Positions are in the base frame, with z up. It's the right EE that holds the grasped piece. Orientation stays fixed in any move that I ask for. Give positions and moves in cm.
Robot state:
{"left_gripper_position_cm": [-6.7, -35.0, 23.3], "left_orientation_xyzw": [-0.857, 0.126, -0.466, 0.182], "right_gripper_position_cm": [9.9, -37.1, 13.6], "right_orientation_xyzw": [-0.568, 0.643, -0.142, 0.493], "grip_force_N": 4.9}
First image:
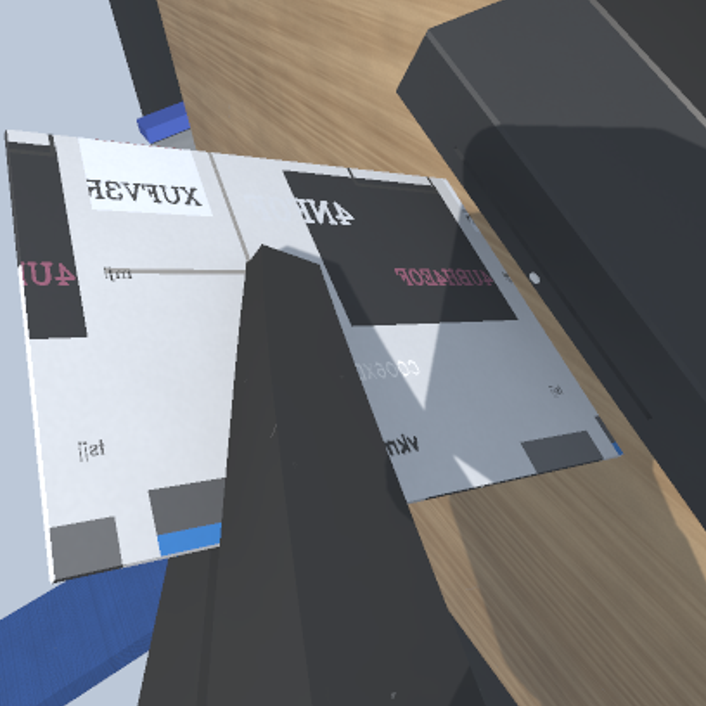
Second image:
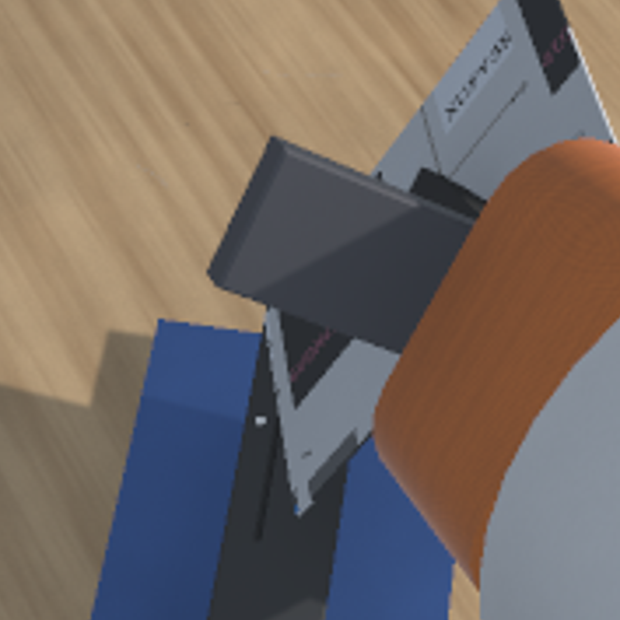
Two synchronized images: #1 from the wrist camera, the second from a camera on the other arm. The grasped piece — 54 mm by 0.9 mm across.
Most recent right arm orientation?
[-0.568, 0.643, -0.142, 0.493]
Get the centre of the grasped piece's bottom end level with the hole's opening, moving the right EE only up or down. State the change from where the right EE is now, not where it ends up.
[0.0, 0.0, -0.7]
